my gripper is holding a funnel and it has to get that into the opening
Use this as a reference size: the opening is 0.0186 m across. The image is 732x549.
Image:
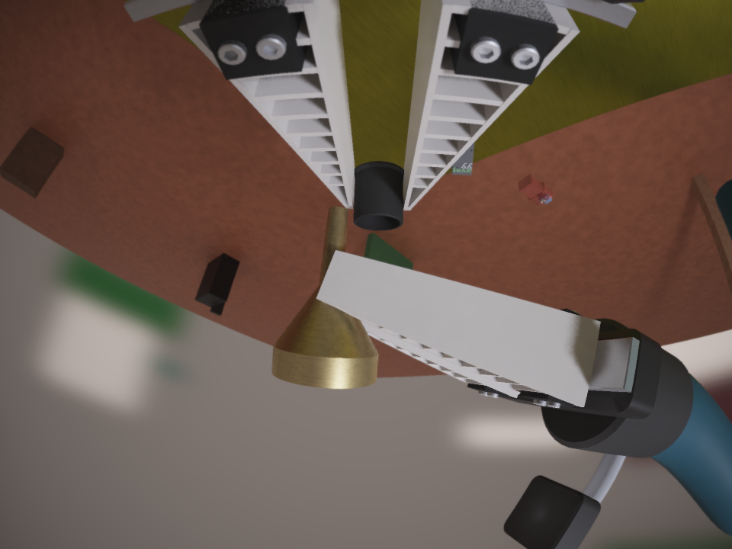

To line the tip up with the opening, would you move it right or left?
Right
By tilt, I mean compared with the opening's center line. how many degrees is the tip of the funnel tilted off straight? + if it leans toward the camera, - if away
+5°
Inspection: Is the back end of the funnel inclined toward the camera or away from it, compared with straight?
The back end is inclined 5° away from the camera.
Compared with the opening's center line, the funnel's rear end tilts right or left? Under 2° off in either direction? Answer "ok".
Left
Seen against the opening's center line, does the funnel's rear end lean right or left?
Left
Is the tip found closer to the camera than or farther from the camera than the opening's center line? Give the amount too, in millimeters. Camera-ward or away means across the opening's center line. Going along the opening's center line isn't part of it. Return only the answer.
16 mm closer
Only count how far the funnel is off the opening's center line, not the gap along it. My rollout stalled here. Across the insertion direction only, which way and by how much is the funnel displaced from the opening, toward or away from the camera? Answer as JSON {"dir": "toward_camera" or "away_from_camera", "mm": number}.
{"dir": "toward_camera", "mm": 16}
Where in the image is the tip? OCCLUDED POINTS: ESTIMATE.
[338, 209]
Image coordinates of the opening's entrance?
[378, 223]
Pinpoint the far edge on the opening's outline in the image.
[376, 230]
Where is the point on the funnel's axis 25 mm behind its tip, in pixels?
[332, 274]
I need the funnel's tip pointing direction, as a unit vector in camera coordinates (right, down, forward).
[0.08, -0.99, 0.10]
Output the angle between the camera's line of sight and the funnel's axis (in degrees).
74
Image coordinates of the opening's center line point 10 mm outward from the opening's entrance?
[377, 245]
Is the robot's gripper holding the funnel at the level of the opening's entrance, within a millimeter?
Yes
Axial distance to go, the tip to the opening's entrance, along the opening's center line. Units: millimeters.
1 mm
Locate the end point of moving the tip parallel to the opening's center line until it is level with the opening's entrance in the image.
[338, 208]
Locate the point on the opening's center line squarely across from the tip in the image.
[378, 224]
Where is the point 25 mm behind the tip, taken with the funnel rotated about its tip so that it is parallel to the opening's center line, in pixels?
[334, 273]
